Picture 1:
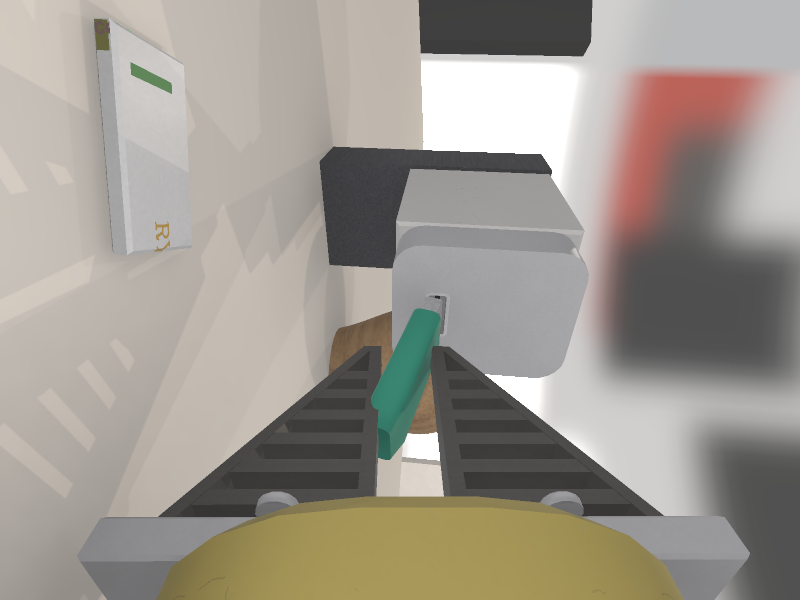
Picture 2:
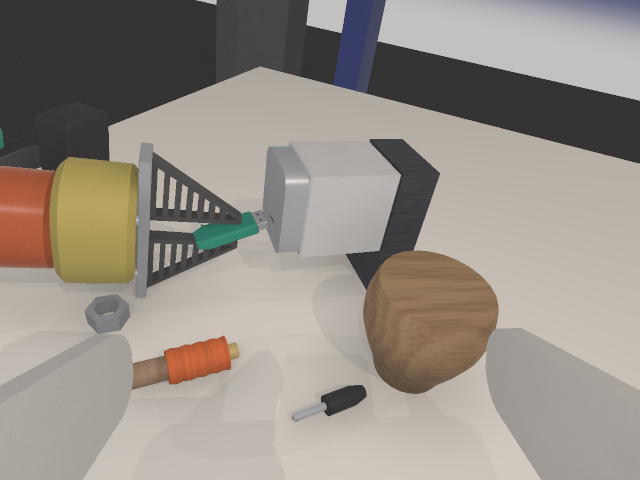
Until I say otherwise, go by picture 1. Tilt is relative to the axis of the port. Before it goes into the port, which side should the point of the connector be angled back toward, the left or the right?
It should be angled back toward the left.

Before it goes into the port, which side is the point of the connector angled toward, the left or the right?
It's angled toward the right.

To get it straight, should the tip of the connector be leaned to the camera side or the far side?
Lean it 6.2° to the far side.

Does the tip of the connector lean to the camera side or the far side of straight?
It leans to the camera side, by 6.2°.

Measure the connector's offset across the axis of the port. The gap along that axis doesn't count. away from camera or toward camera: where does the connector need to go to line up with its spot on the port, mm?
away from camera, 2.1 mm

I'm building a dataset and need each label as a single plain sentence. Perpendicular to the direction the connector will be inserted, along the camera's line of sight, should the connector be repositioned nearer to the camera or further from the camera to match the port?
It should be repositioned further from the camera.

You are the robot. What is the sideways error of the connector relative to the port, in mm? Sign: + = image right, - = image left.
-0.9 mm

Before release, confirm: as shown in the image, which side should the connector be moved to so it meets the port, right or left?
Right
